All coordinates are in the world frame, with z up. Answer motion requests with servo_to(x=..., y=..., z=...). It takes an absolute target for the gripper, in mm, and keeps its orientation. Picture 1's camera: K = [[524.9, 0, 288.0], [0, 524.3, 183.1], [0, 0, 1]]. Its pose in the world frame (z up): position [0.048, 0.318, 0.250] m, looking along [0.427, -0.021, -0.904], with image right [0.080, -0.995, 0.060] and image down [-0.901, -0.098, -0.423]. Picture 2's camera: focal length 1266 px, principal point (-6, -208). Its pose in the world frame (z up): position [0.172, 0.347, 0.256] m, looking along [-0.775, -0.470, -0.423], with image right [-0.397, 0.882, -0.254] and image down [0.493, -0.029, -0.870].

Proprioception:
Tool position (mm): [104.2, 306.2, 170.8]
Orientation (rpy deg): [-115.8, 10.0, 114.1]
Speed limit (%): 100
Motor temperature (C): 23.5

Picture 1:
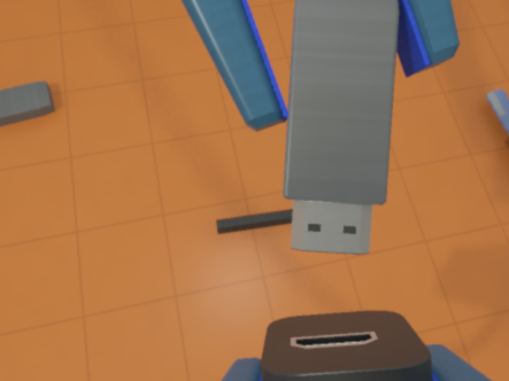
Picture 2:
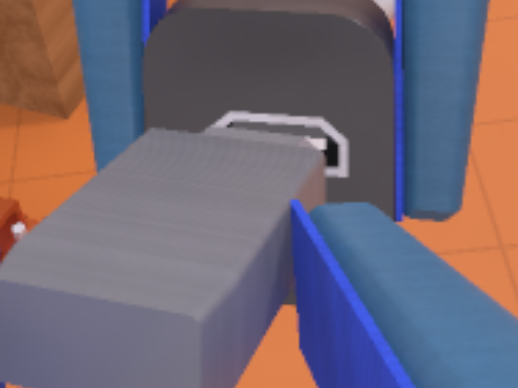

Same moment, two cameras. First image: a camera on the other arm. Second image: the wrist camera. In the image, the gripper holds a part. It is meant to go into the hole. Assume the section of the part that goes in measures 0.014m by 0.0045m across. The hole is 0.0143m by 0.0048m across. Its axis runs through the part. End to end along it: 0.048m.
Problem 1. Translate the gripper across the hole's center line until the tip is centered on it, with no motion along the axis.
servo_to(x=106.3, y=306.3, z=166.5)
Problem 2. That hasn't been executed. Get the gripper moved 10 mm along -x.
servo_to(x=94.2, y=306.2, z=170.8)
